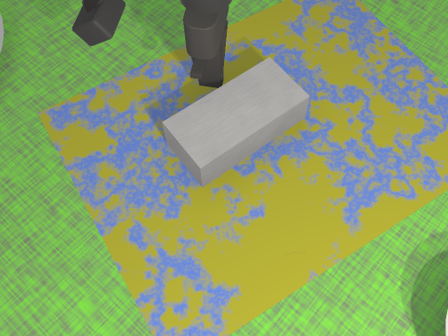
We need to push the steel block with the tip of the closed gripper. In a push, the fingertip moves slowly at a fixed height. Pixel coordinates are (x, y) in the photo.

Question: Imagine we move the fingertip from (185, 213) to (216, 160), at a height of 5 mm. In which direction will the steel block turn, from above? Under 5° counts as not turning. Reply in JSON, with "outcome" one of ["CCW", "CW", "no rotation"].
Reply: {"outcome": "no rotation"}
